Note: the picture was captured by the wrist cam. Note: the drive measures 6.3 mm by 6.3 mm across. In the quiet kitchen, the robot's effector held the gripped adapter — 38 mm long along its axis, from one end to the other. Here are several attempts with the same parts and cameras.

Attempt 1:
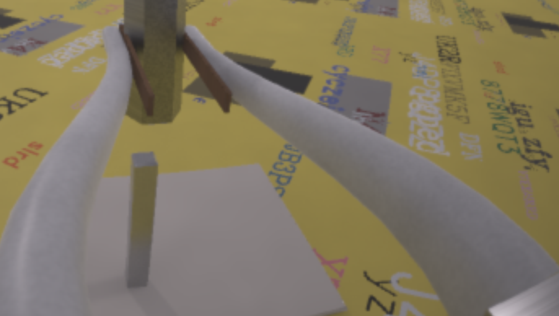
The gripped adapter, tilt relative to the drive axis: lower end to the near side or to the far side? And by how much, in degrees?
0°

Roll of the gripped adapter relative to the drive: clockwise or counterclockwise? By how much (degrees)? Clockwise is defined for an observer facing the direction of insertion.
Counterclockwise, 30°
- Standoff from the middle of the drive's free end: 11.1 mm

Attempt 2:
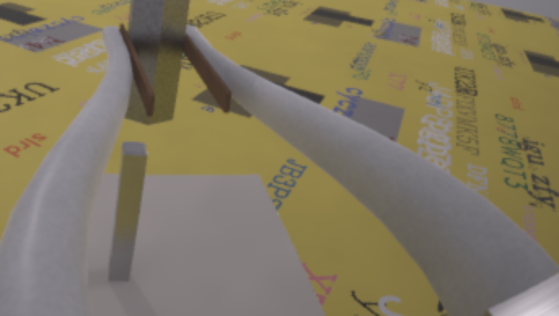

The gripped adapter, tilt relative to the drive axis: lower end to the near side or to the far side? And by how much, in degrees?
Near side, 2°

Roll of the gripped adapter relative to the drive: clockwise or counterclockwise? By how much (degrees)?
0°
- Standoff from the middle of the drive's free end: 9.2 mm

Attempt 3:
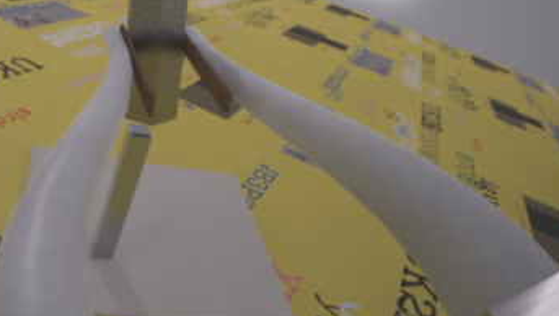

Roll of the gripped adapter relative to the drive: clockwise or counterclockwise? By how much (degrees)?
0°
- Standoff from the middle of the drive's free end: 7.5 mm

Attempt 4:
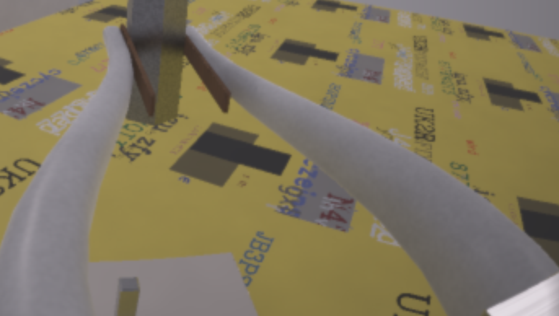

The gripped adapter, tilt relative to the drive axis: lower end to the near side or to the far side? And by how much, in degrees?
0°

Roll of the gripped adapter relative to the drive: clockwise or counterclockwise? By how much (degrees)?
0°
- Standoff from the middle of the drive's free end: 62.7 mm

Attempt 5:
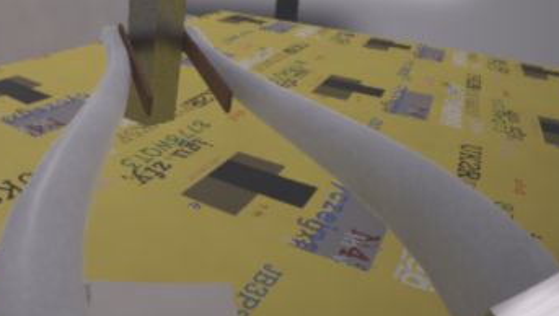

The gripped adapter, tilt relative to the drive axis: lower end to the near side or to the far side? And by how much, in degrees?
Far side, 8°

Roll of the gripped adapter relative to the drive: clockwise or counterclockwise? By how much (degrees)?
Clockwise, 3°
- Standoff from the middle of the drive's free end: 51.2 mm

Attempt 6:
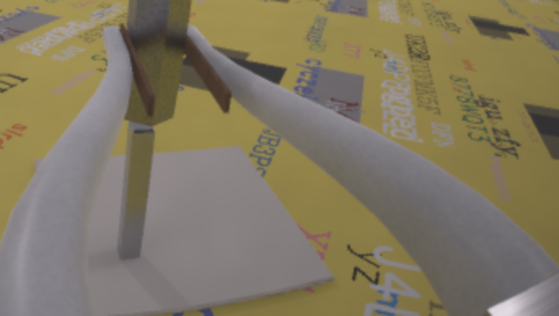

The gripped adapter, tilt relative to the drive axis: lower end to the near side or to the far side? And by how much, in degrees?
Far side, 3°

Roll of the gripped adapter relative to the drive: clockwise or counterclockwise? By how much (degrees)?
Counterclockwise, 1°
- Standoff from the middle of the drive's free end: 5.1 mm

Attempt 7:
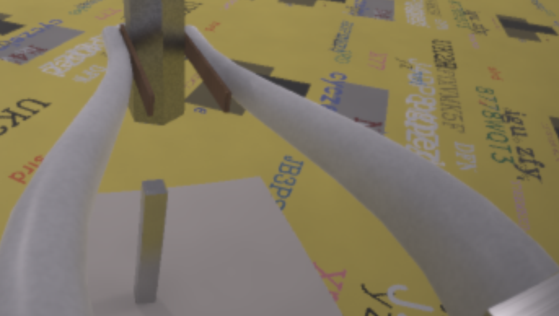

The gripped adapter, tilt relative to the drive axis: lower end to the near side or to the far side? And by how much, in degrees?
Far side, 2°

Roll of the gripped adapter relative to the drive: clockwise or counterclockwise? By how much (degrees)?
Counterclockwise, 3°
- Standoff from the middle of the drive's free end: 20.3 mm

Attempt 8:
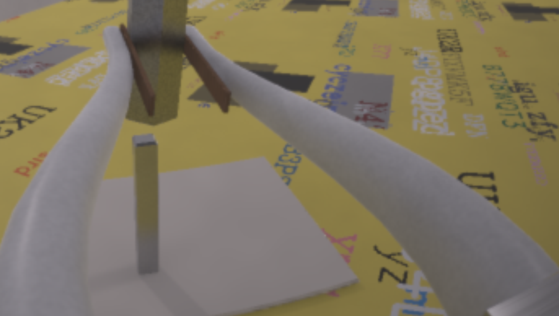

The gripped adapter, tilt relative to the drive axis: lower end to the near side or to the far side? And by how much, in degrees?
Far side, 3°

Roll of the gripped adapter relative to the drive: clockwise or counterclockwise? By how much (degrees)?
Clockwise, 1°
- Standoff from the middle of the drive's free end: 9.6 mm
